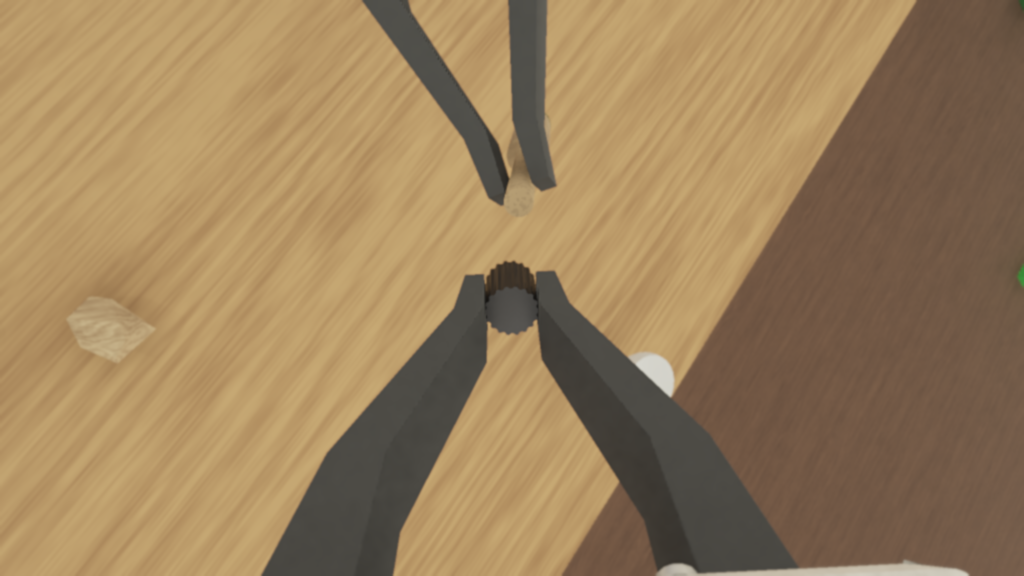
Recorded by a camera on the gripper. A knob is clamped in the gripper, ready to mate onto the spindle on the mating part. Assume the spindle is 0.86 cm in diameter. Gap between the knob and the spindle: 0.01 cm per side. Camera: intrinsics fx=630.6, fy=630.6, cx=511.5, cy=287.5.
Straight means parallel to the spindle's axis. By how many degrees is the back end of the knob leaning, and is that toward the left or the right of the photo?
5°, toward the right.

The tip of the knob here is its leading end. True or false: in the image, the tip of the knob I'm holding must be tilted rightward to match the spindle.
True

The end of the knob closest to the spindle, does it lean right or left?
It leans left.

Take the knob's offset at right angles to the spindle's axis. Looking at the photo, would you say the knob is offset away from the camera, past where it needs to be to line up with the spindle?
Yes

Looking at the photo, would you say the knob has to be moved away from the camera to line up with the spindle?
No
